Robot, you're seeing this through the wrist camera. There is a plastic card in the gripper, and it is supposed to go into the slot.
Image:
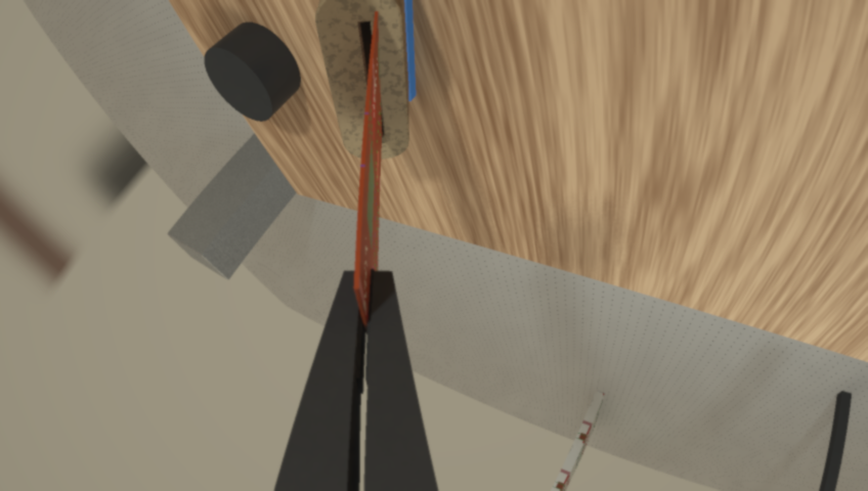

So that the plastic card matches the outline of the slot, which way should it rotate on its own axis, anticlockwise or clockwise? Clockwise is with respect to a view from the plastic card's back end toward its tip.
anticlockwise
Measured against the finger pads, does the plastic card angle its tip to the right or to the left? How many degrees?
left, 1°
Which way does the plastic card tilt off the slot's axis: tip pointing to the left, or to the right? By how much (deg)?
0°
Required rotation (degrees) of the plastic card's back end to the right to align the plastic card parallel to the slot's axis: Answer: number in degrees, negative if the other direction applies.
0
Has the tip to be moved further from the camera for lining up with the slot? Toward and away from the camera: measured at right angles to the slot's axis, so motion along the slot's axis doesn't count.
yes
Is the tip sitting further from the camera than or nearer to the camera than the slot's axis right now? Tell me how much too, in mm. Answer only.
nearer, 5 mm
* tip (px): [378, 79]
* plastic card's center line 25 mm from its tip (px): [375, 132]
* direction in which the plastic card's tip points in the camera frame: [-0.04, -0.88, 0.48]
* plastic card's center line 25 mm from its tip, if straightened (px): [375, 132]
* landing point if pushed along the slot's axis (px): [378, 78]
